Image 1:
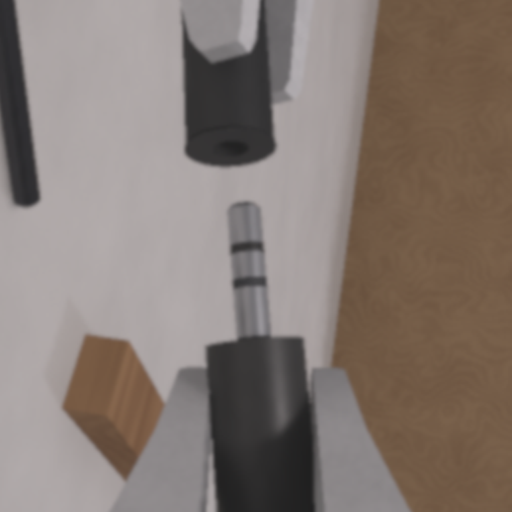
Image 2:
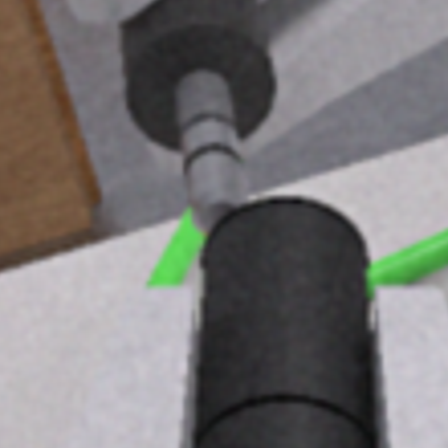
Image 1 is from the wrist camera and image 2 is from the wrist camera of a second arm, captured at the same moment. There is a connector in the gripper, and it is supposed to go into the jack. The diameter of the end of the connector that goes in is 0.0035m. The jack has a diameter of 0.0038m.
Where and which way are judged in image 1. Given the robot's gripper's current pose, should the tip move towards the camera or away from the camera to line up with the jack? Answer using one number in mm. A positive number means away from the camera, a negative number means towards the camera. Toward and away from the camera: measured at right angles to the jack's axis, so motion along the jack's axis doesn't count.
-3.6
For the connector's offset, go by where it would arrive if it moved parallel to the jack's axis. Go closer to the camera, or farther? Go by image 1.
Closer.
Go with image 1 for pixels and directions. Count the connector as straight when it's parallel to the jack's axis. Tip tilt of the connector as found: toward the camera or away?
As found, the tip is tilted 7° toward the camera.
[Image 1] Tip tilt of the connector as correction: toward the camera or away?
As correction, the tip should be tilted 7° away from the camera.
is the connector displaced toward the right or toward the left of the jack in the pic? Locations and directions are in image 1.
toward the right
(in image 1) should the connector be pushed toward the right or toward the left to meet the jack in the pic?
toward the left
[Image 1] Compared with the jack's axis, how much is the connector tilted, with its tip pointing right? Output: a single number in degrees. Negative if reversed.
-1
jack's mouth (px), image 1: [230, 148]
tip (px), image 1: [243, 204]
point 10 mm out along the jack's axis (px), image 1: [235, 243]
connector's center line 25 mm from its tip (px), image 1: [263, 459]
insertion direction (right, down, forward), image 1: [-0.06, -0.92, 0.38]
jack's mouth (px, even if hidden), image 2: [285, 264]
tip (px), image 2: [221, 219]
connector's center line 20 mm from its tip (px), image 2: [193, 43]
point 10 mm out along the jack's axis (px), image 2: [285, 157]
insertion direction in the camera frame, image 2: [0.00, 0.45, -0.89]
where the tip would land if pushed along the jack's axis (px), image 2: [218, 272]
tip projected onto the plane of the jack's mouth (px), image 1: [241, 162]
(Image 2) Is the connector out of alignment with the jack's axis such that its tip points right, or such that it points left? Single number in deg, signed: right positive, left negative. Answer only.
7
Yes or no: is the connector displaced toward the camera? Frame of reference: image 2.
No
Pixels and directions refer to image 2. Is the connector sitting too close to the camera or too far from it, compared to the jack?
Too far
